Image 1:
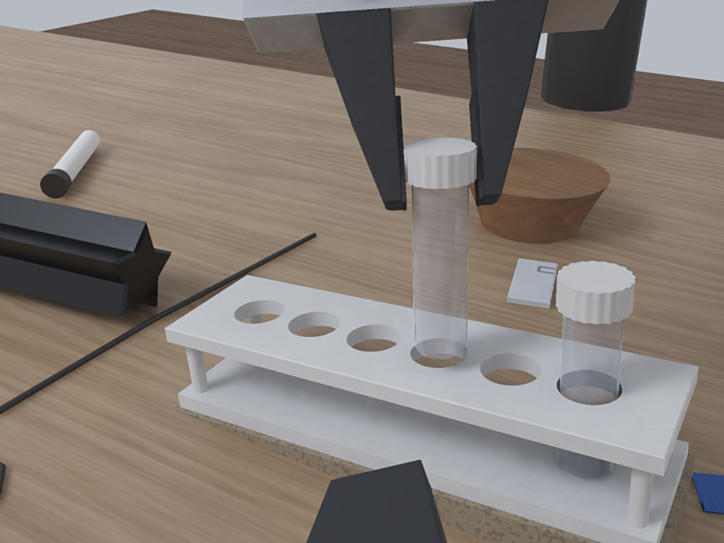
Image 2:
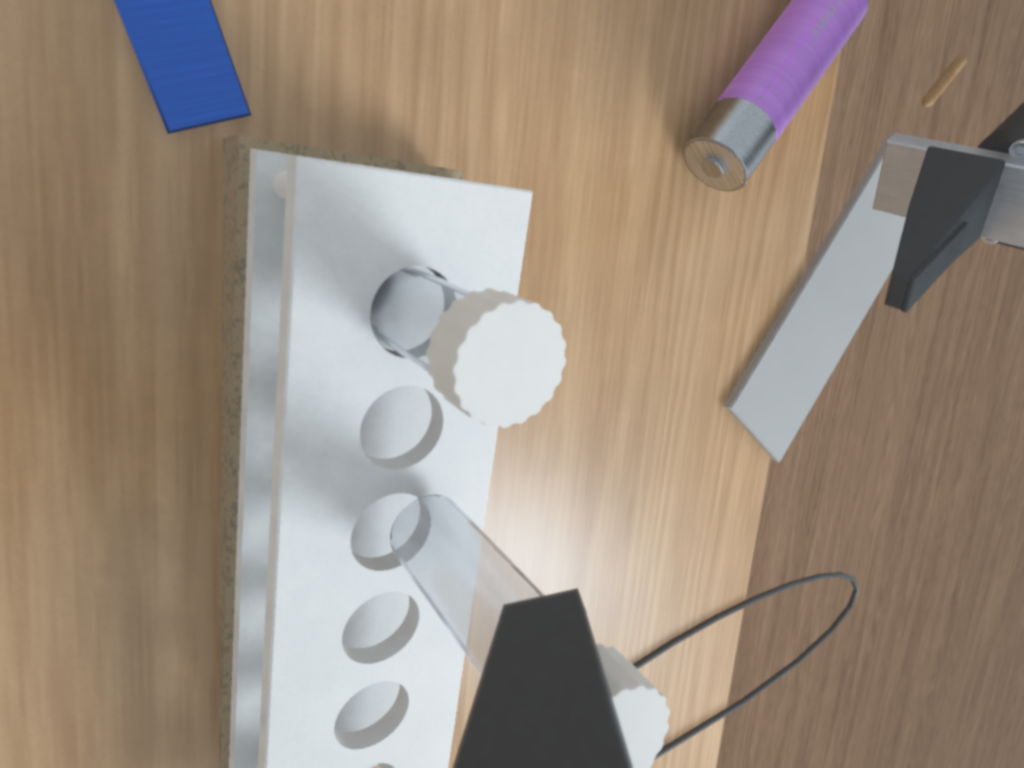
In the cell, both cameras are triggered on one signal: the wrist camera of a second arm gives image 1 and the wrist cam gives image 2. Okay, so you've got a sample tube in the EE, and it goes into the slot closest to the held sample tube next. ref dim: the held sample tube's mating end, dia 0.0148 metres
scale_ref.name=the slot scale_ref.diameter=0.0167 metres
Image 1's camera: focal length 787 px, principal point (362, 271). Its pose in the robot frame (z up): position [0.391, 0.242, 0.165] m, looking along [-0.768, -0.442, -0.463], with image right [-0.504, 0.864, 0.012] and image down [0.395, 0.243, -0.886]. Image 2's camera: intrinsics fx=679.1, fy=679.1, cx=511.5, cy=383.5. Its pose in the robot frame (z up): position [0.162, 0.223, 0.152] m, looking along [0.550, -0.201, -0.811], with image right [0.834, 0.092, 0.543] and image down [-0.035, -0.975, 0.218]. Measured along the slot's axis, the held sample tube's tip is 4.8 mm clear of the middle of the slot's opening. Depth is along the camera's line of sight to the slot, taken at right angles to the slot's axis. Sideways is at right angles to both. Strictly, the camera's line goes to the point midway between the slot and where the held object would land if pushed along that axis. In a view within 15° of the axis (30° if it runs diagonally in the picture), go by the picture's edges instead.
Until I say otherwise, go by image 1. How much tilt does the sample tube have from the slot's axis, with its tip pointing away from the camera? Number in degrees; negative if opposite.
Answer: -1.8
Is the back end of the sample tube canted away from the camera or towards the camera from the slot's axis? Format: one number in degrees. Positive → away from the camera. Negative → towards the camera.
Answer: 1.8
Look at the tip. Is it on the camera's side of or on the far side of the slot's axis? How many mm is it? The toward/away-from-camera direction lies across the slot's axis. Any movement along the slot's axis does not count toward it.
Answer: camera's side, 5.2 mm
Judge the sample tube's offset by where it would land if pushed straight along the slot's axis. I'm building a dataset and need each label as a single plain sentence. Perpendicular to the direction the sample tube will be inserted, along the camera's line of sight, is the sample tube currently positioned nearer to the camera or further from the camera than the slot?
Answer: It is positioned nearer to the camera.
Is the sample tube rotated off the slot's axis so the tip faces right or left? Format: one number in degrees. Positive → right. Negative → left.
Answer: -1.4
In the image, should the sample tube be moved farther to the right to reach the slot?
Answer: No
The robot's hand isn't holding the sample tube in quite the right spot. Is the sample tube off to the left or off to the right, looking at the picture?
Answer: It's off to the right.
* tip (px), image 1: (440, 347)
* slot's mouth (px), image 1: (438, 352)
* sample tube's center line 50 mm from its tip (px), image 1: (440, 175)
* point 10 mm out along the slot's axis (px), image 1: (437, 322)
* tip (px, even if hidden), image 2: (424, 527)
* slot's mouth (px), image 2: (392, 532)
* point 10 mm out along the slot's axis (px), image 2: (413, 559)
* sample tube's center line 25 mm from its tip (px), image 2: (486, 601)
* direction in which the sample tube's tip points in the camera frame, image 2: [-0.50, -0.30, 0.81]
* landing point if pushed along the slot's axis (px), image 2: (414, 516)
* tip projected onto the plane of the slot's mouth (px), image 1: (441, 362)
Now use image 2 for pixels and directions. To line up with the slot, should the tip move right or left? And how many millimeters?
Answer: left, 5.2 mm
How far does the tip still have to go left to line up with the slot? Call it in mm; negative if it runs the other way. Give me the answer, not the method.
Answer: 5.2
